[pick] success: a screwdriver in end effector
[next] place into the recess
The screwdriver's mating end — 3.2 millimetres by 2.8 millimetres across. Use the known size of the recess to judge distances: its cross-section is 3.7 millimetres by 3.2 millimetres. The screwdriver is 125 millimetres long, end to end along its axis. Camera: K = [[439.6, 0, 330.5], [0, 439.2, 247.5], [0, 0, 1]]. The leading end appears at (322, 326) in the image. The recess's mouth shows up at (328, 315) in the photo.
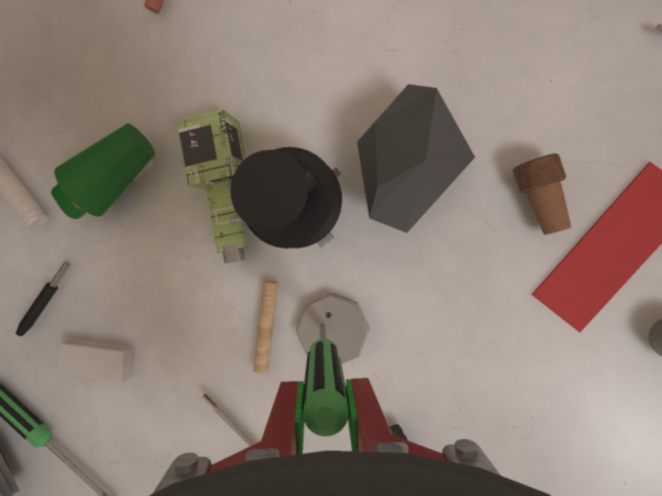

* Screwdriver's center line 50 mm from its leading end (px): (323, 347)
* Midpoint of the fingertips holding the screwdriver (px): (325, 396)
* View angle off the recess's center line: 14°
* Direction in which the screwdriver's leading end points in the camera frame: [-0.03, 0.00, 1.00]
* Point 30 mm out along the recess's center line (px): (316, 325)
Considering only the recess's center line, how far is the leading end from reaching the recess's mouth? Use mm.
Unclear when looking along the axis: roughly 0 to 21 mm. A look from the side would help.
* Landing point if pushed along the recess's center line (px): (322, 325)
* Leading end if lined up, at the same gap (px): (328, 315)
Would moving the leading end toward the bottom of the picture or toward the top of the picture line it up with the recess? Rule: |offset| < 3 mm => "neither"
Up
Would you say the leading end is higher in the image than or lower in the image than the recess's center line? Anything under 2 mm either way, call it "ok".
Lower
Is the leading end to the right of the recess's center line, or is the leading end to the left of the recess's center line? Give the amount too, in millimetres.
Left, 2.9 mm
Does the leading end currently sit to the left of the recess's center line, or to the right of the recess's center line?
Left
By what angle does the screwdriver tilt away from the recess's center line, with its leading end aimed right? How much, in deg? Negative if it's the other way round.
-11
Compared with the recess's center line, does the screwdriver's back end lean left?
No
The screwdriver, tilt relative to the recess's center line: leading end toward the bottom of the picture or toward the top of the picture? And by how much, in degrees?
0°
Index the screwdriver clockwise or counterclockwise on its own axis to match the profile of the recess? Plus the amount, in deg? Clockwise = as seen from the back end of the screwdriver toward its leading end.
Hard to tell from this view: probably between 19° clockwise and 20° counterclockwise. A closer look or another angle would help.
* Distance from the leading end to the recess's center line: 6.5 mm
